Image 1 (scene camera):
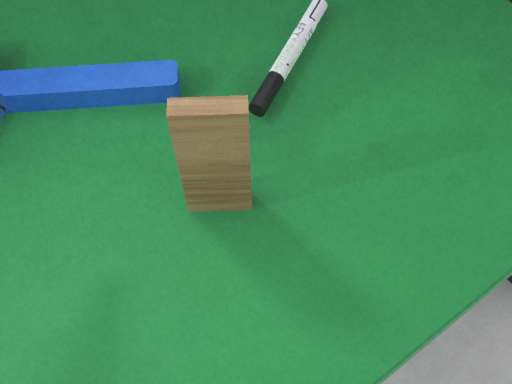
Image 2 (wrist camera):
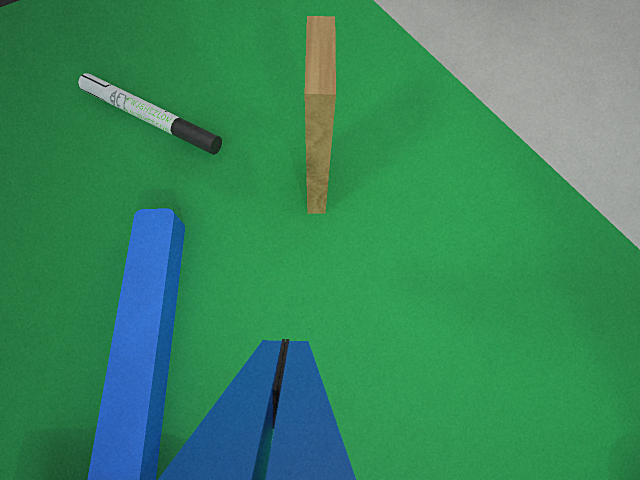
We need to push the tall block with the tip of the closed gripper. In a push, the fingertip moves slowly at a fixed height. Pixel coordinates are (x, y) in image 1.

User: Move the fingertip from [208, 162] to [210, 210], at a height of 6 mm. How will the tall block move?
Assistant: It slides, and turns counterclockwise by about 55° (seen from above).
